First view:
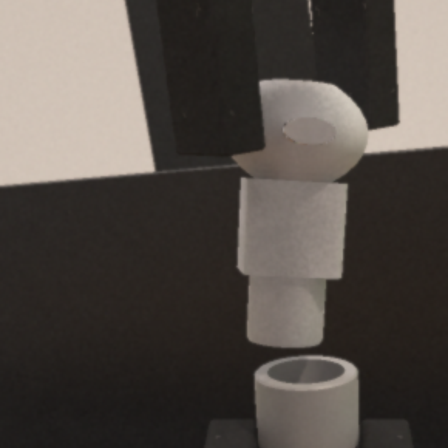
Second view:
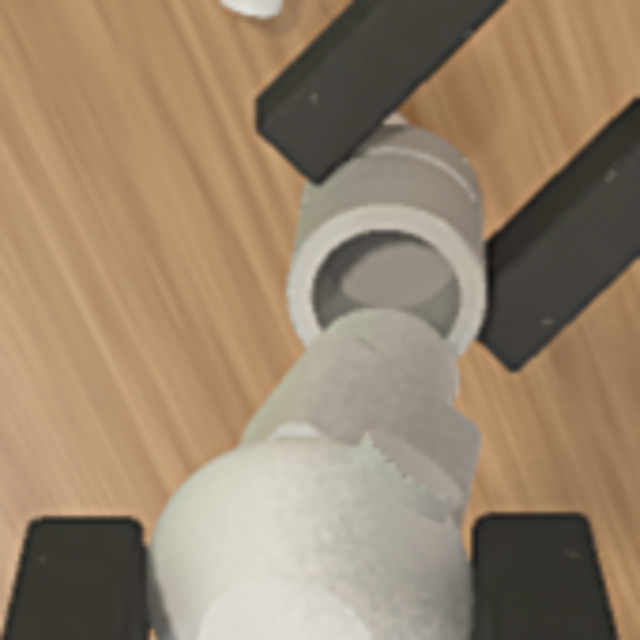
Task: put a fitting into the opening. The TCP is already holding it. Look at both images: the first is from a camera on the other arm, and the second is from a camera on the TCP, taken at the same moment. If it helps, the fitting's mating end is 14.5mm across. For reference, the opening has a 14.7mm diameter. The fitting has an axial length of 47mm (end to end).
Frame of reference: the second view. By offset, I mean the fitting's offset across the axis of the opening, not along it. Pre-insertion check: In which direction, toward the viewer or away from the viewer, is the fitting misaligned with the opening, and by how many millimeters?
Away from the viewer, 5.5 mm
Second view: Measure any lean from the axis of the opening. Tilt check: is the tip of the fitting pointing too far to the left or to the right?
right
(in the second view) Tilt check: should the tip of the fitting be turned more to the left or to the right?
left
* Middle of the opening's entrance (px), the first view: (306, 370)
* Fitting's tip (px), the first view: (284, 340)
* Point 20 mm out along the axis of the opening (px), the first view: (302, 266)
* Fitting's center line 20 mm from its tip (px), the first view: (290, 235)
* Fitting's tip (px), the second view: (385, 372)
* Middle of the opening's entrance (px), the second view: (385, 298)
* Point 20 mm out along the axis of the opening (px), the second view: (379, 394)
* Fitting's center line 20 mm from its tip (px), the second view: (349, 476)
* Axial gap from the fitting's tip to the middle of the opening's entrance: 5.0 mm
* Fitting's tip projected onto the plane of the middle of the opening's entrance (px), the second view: (386, 348)
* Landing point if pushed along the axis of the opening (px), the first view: (285, 365)
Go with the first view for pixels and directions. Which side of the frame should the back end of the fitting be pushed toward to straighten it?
Left
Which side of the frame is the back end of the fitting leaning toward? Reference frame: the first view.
Right
